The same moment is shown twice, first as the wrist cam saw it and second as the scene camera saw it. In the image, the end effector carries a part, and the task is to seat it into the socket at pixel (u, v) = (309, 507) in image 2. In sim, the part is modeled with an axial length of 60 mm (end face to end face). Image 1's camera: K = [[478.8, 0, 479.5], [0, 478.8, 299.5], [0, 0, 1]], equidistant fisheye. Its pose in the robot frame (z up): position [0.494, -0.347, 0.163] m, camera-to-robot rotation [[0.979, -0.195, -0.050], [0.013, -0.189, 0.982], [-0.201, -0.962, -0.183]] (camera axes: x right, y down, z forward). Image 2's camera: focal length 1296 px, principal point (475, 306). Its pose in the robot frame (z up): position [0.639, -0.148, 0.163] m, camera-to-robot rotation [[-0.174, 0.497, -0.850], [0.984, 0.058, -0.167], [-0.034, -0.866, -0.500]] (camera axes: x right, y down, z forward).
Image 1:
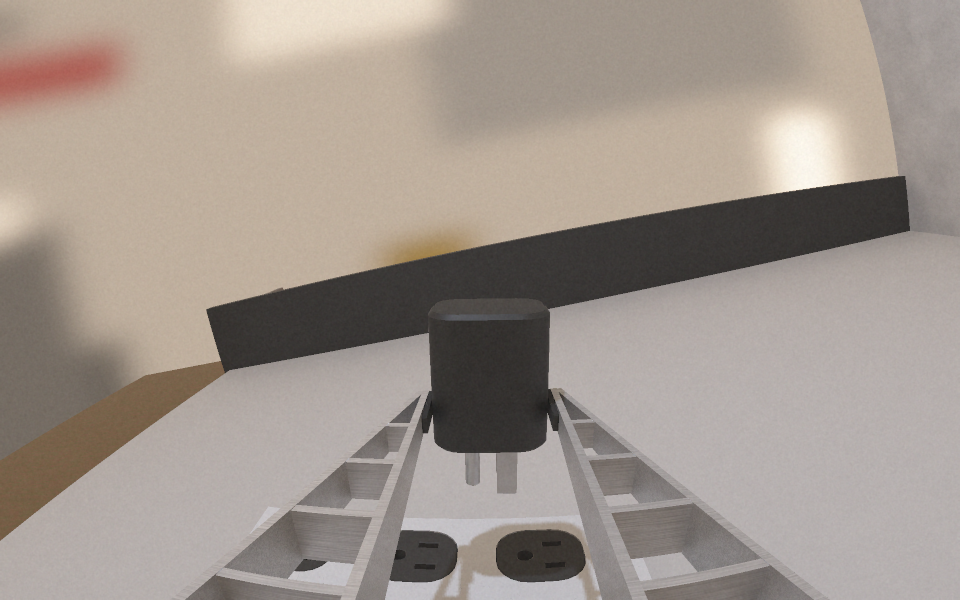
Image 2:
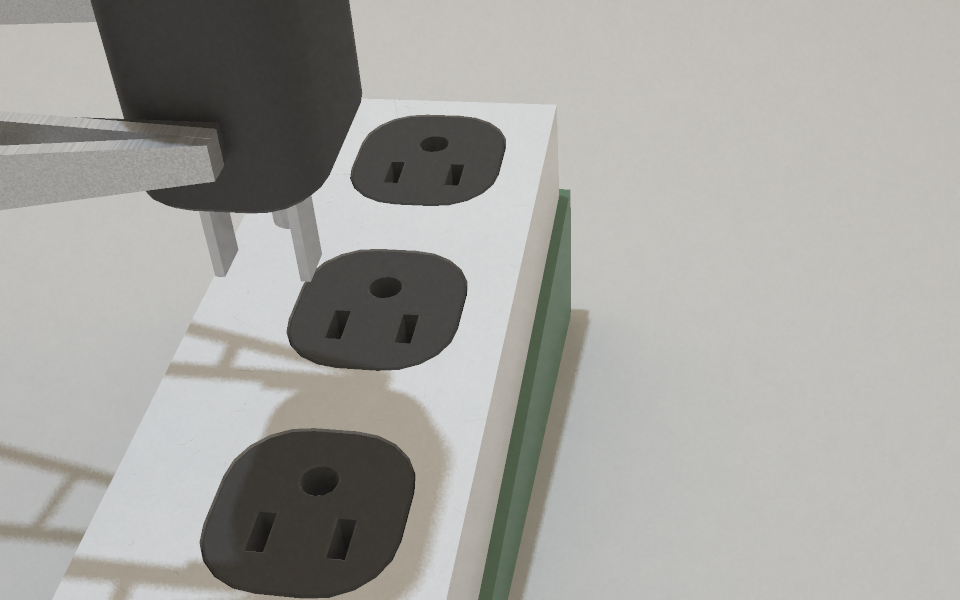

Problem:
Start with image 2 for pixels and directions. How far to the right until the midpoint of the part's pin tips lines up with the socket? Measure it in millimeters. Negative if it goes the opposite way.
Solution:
-3.8

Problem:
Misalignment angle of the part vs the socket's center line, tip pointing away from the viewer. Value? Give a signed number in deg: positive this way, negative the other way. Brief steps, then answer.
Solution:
If it were straight, the part would be seen about 54° from end-on
It's seen about 53° from end-on
Its back end leans 54 - 53 = 1° toward the viewer, so its tip points away from the viewer
Final answer: 1

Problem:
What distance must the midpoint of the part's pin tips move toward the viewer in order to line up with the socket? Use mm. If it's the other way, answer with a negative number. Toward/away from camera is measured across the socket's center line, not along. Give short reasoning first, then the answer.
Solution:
Image 2: tip at (279, 245), socket at (309, 507)
Image 1: tip at (490, 482), socket at (540, 554)
Let g be the gap along the axis, d the offset away from image 2's camera, and s the offset to the right in image 2
s ≈ 3.8 mm
In image 2 it looks 38.3 mm out along the axis: 0.67 g + 0.74 d - 0.01 s = 38.3
In image 1 it looks 23.4 mm out along the axis: 0.75 g - 0.34 d + 0.56 s = 23.4
Solving: g = 36.8 mm, d = 18.5 mm
Final answer: 18.5

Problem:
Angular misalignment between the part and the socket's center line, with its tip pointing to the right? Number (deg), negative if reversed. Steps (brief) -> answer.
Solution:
Tip at (279, 245)
30 mm back along its center line: (241, 66)
If it were straight, that would be at (242, 65)
The difference has a component of 0.4 px to the left
At about 7.65 px/mm, that's 0.4 / 7.65 = 0.1 mm
Its back end leans asin(0.1 / 30) = 0° that way
Final answer: 0

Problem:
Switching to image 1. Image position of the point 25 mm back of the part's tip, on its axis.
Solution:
(490, 416)

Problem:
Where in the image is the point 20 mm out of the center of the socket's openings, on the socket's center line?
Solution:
(542, 513)

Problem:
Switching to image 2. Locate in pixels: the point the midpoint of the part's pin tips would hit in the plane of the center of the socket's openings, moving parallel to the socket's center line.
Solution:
(315, 420)

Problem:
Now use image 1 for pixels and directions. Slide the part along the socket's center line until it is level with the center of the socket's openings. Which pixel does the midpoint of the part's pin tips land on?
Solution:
(491, 562)
